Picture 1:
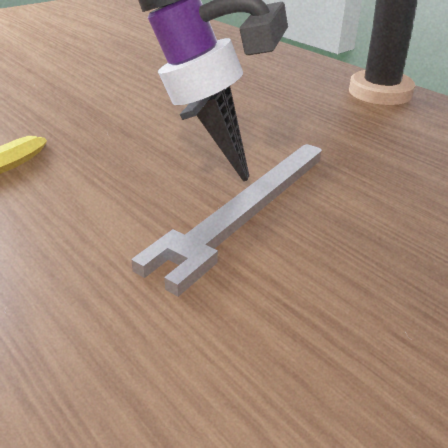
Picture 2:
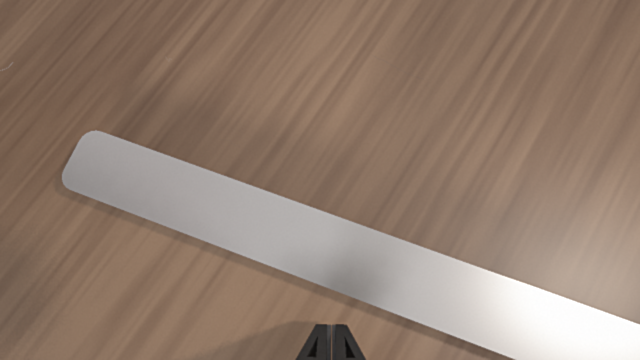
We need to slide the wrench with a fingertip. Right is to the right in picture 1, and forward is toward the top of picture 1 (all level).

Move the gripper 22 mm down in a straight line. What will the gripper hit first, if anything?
The table
